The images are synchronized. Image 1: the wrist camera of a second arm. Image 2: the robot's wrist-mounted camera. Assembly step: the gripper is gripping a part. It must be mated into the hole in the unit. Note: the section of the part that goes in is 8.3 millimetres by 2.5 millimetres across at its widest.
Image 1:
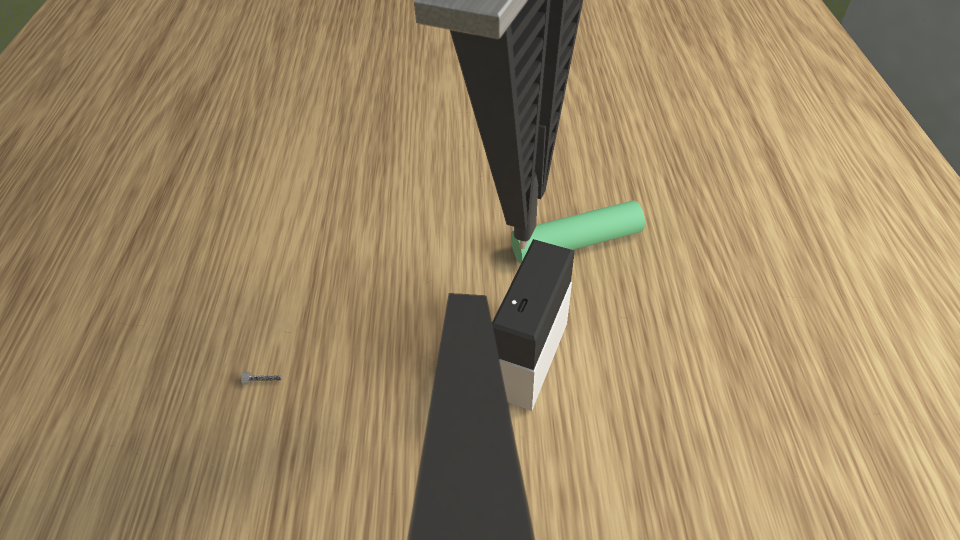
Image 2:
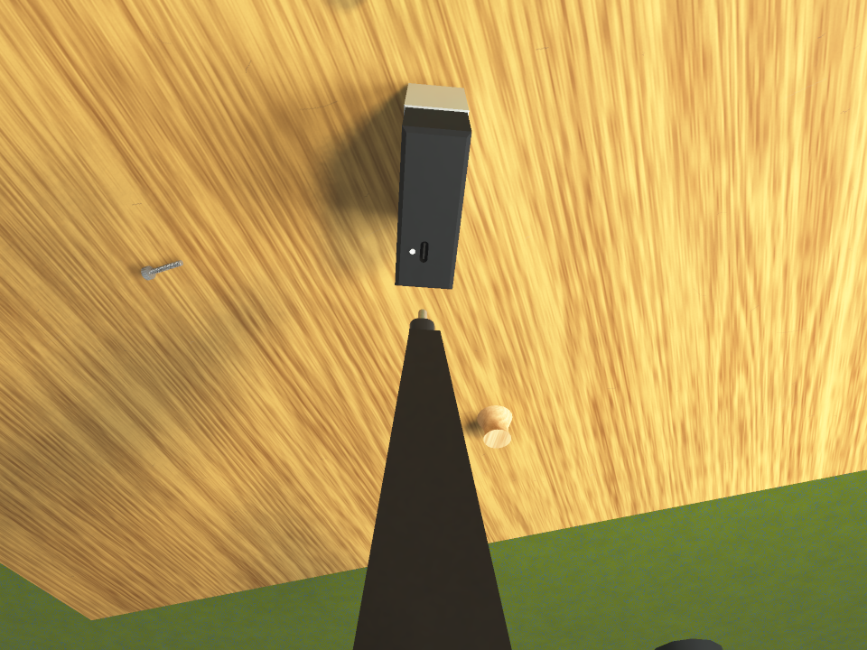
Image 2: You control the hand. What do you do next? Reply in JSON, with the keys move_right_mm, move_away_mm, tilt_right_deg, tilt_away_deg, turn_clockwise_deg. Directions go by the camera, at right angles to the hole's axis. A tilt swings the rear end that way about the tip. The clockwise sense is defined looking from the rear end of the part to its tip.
{"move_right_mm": 0.0, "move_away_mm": 0.1, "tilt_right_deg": 0, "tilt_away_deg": 0, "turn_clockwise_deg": 0}
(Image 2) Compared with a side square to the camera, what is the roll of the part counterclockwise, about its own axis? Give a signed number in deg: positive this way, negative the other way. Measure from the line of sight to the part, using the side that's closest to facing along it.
-2
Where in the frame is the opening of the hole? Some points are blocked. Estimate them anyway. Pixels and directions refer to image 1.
(522, 305)
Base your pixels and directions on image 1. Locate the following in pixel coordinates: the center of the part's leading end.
(524, 242)
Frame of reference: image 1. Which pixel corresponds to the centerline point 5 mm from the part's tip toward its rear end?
(524, 234)
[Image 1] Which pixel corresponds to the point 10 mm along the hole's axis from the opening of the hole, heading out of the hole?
(523, 292)
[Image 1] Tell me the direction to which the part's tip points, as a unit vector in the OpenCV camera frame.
[0.03, 0.65, 0.76]
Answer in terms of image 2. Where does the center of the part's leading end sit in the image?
(421, 319)
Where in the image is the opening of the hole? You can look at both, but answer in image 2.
(424, 252)
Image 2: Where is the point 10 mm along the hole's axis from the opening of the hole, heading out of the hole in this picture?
(423, 265)
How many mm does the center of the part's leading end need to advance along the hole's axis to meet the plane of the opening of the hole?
43.8 mm
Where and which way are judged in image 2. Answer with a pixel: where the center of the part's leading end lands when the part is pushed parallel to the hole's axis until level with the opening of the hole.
(424, 252)
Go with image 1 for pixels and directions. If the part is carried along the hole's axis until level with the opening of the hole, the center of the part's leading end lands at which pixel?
(522, 305)
